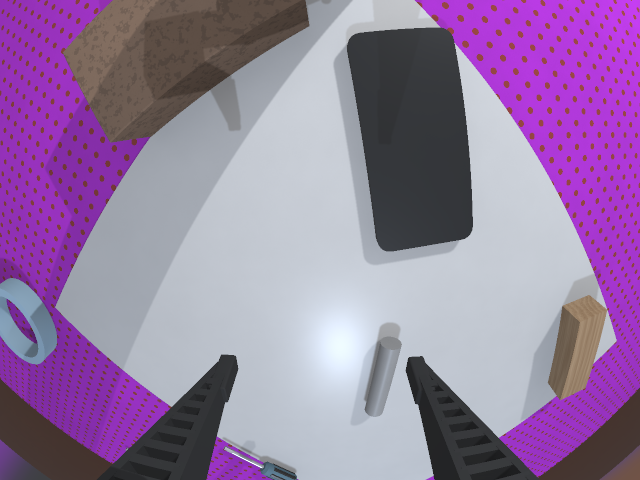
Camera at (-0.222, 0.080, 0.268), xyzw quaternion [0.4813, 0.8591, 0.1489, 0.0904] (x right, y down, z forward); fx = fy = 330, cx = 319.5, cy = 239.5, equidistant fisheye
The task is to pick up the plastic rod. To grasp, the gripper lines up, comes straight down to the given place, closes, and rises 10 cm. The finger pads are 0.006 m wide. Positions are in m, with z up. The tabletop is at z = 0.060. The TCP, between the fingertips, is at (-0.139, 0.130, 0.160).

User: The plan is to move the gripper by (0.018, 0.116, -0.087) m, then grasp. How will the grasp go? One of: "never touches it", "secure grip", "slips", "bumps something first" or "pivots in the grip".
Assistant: bumps something first

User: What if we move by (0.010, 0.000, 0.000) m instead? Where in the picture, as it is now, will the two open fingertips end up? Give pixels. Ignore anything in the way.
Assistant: (229, 375) and (392, 378)

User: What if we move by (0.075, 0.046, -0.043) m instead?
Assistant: (269, 415) and (375, 416)
